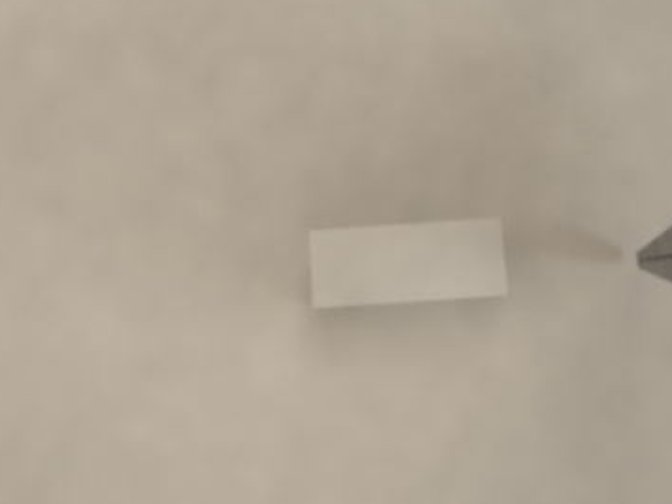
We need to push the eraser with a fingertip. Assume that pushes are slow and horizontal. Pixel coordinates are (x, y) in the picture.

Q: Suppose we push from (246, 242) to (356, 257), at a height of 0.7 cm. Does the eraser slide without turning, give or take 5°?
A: Yes
